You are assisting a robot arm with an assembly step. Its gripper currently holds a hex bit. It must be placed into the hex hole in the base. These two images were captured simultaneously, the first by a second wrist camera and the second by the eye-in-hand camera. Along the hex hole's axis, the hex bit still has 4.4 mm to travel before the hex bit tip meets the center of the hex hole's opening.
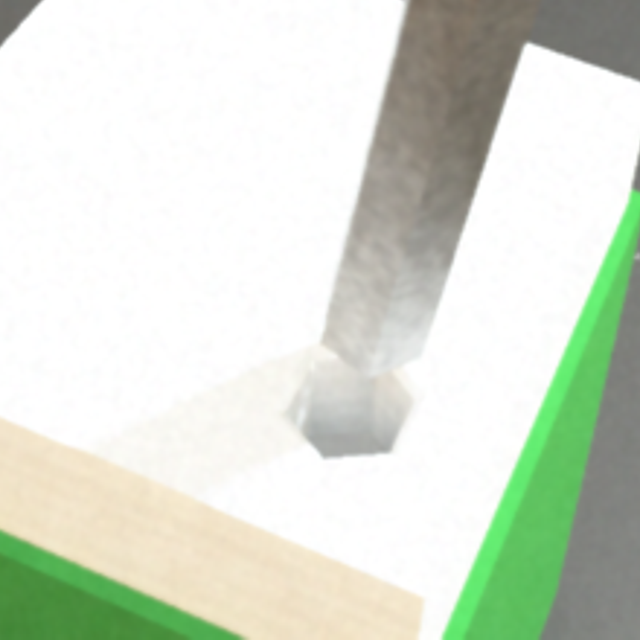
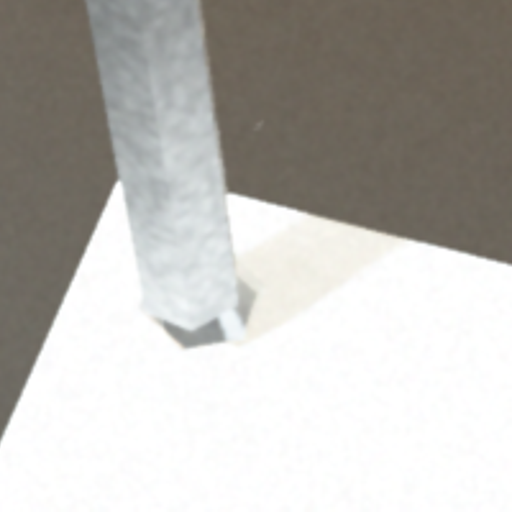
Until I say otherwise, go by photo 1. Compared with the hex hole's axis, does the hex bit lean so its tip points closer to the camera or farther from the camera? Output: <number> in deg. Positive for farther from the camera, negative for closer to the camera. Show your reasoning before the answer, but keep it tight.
If it were straight, the hex bit would be seen about 36° from end-on
It's seen about 34° from end-on
Its top leans 36 - 34 = 2° closer to the camera, so its tip points farther from the camera
Answer: 2
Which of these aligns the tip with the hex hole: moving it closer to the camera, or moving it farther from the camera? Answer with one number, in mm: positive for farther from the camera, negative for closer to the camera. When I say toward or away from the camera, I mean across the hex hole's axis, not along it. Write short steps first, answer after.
Photo 1: tip at [373, 329], hex hole at [351, 400]
Photo 2: tip at [191, 290], hex hole at [201, 297]
Let g be the gap along the axis, d the offset away from photo 1's camera, and s the offset to the right in photo 1
s ≈ 1.0 mm
In photo 1 it looks 4.7 mm out along the axis: 0.56 g + 0.83 d - 0.01 s = 4.7
In photo 2 it looks 0.5 mm out along the axis: 0.61 g - 0.79 d - 0.05 s = 0.5
Solving: g = 4.4 mm, d = 2.7 mm
Answer: -2.7
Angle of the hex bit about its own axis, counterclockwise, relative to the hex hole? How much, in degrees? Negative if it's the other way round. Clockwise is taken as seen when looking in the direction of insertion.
18
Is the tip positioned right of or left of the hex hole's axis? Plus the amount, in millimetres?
Right, 1.0 mm
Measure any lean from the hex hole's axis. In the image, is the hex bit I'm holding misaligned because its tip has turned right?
No
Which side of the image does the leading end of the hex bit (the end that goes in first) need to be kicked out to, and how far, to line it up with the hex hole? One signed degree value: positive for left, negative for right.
-6°
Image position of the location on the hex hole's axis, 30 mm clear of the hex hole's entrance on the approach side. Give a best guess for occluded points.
[379, 102]
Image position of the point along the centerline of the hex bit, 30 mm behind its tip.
[457, 40]
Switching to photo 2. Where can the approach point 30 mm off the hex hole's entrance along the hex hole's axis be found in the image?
[204, 18]
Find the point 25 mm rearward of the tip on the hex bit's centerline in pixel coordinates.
[151, 44]
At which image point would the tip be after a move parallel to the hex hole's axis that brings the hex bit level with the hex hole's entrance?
[191, 326]
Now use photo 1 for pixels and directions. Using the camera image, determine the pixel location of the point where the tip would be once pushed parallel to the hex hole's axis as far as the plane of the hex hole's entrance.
[369, 367]
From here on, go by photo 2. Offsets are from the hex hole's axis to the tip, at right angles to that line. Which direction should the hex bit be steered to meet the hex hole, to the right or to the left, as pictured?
It should be steered to the right.
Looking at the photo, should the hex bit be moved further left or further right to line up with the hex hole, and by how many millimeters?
Further right, 0.8 mm
